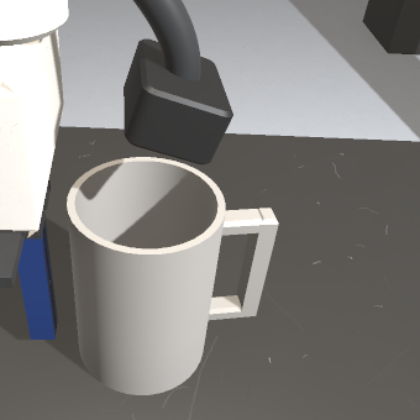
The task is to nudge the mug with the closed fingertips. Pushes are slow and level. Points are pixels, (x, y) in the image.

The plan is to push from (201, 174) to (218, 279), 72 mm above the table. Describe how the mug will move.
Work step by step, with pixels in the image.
In the image, it goes mostly down.
The center of mass is at (155, 285). Projected to the push's height, it's at (158, 246).
The push's line passes right of the center of mass.
Pushing down, right of the center of mass, turns it clockwise.
Answer: It slides, and turns clockwise by about 40° (seen from above).
